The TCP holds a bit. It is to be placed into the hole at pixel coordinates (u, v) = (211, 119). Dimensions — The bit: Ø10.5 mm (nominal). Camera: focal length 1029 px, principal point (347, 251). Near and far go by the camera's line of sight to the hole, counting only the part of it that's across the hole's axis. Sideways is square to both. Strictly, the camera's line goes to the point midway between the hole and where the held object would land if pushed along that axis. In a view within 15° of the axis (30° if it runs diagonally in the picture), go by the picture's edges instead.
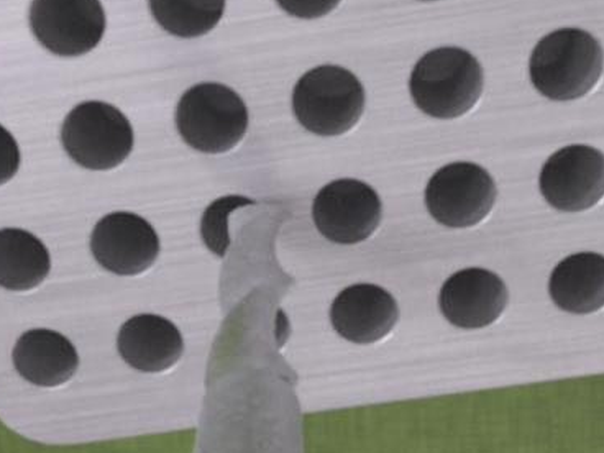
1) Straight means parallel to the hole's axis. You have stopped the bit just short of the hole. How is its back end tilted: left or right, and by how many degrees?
Right, 3°

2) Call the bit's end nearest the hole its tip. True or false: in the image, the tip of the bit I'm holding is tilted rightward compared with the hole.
False

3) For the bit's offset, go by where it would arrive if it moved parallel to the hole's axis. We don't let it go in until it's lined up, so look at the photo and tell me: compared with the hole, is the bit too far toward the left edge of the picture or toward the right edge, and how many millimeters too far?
Toward the right edge, 12.3 mm

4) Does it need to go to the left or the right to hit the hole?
left

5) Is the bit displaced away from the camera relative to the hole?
Yes
